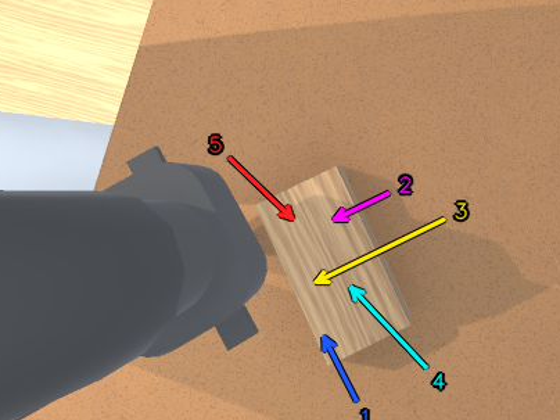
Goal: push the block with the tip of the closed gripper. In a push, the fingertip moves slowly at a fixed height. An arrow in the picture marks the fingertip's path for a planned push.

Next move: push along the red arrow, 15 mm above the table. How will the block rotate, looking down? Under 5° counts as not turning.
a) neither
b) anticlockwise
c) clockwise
a
